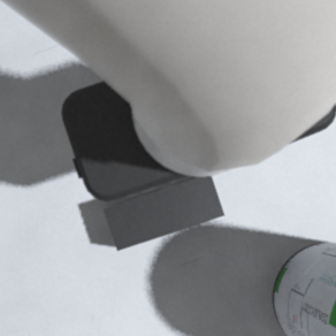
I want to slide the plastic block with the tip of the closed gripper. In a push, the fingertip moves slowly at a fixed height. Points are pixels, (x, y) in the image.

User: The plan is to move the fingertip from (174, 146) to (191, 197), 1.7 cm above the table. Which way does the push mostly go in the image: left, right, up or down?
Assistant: down

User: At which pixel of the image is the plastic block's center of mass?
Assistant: (162, 212)

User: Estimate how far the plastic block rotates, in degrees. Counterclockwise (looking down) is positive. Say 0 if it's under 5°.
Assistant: -26
